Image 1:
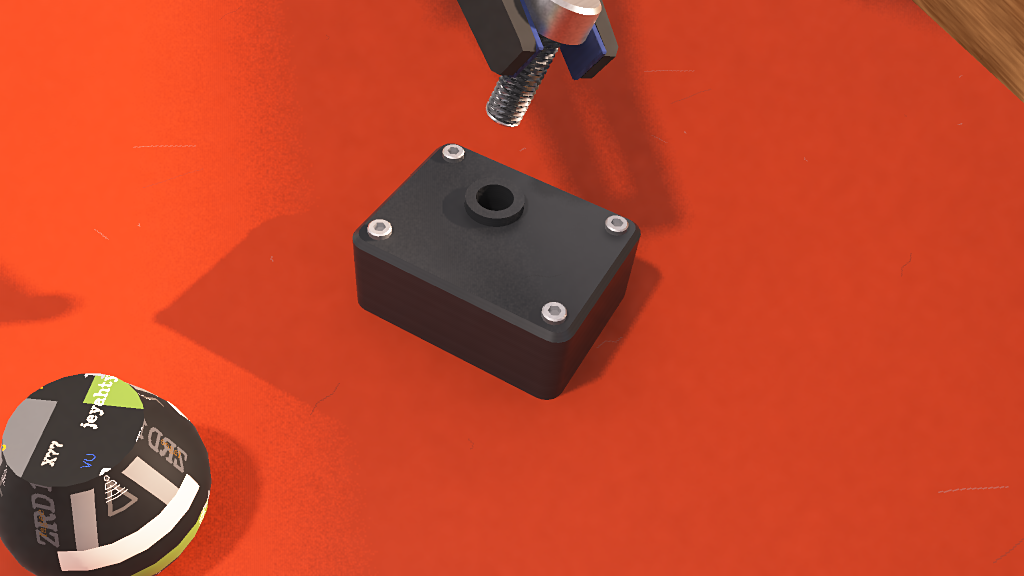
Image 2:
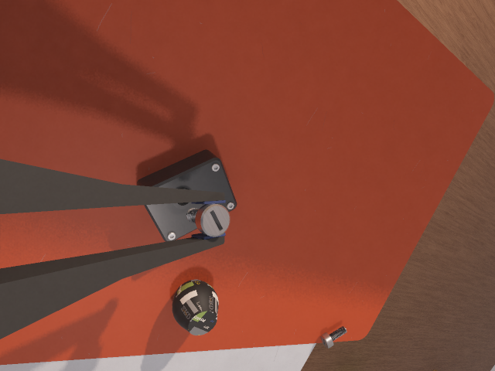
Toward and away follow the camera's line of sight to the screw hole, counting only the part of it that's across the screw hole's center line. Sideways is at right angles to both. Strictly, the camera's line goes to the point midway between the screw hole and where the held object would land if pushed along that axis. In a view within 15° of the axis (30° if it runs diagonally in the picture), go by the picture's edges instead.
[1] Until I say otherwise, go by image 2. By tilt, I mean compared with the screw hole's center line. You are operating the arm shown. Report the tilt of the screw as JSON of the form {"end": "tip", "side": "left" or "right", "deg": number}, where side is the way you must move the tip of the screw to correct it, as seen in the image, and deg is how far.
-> {"end": "tip", "side": "right", "deg": 15}
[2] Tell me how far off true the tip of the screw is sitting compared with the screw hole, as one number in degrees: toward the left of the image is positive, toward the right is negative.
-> 15°
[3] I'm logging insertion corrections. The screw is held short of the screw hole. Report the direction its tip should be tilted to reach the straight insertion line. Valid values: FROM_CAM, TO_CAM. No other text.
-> TO_CAM
